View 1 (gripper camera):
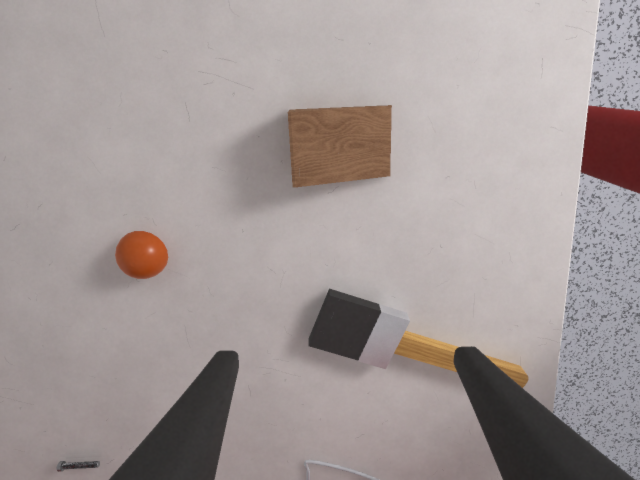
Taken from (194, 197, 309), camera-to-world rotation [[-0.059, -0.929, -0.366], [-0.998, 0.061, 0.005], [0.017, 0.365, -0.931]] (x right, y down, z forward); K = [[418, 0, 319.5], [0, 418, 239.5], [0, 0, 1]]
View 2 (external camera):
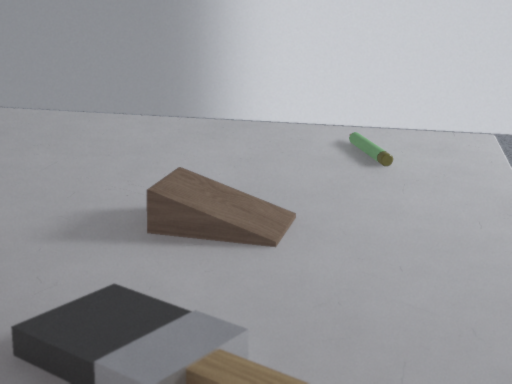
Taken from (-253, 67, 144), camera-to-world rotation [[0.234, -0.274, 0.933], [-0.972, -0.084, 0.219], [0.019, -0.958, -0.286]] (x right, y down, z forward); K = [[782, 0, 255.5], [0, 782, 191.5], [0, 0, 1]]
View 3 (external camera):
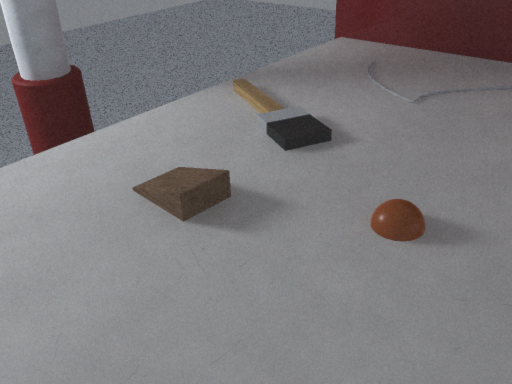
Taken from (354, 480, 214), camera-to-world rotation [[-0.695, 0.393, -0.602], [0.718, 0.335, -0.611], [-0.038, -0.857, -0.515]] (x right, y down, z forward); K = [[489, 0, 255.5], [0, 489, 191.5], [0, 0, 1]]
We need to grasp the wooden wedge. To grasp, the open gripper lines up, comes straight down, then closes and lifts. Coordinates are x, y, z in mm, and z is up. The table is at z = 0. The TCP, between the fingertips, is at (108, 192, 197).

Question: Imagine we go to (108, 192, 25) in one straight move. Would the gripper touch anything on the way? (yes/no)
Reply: no

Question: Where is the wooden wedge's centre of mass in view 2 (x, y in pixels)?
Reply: (208, 209)
